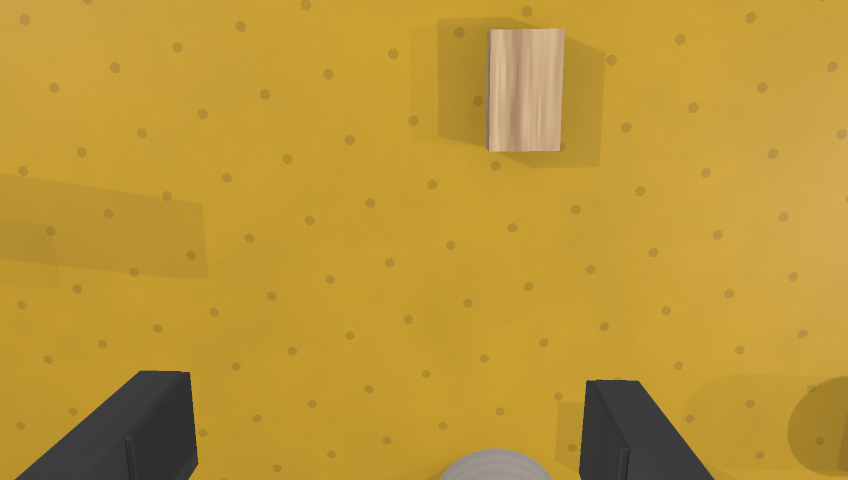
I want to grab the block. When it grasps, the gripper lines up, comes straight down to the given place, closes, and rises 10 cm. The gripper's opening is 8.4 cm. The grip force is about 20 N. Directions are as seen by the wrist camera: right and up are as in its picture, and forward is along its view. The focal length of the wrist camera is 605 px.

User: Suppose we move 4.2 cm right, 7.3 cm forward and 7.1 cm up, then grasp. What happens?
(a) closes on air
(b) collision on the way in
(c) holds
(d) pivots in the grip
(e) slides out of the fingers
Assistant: c

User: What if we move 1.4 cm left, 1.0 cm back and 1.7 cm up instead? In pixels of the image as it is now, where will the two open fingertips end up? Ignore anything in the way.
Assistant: (106, 349) and (526, 357)

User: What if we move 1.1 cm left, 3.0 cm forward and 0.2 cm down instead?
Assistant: (195, 393) and (510, 399)

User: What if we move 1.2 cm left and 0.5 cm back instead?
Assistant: (127, 425) and (528, 434)

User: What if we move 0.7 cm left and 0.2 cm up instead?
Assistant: (161, 408) and (547, 416)

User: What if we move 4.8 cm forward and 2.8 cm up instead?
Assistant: (256, 277) and (539, 282)

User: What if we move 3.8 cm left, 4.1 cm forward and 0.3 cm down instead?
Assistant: (114, 385) and (408, 391)

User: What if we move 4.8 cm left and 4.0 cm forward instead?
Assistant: (79, 377) and (375, 383)

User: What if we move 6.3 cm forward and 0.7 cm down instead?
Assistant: (269, 382) and (530, 388)
